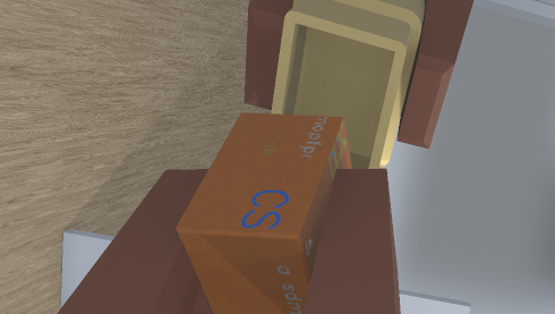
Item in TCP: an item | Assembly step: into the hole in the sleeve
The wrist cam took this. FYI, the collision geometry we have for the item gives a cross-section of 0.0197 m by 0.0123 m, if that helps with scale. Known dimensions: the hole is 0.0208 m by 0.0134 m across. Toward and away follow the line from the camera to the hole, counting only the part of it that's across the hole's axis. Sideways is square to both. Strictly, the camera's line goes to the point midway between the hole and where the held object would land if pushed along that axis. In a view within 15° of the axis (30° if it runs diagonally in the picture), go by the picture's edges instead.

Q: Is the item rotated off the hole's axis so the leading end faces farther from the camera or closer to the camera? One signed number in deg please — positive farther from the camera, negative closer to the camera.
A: -15.7

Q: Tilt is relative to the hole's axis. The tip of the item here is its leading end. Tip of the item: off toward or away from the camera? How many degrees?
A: Toward, 15.7°
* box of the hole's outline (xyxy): [274, 22, 395, 187]
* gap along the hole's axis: 12.7 mm
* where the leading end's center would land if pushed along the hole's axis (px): [323, 143]
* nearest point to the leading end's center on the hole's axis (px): [316, 143]

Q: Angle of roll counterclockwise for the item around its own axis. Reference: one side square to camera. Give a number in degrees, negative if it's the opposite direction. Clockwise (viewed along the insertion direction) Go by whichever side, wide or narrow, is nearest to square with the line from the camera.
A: 26.2
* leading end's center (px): [307, 179]
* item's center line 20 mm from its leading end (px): [261, 295]
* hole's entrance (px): [332, 110]

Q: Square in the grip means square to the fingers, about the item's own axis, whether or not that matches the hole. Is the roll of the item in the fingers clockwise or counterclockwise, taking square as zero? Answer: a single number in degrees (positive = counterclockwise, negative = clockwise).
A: 0.5

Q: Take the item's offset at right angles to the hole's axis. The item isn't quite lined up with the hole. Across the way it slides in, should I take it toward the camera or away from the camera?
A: toward

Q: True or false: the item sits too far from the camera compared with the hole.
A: True

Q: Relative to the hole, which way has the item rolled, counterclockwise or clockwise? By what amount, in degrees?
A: counterclockwise, 16.0°

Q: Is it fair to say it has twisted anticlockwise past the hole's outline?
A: Yes
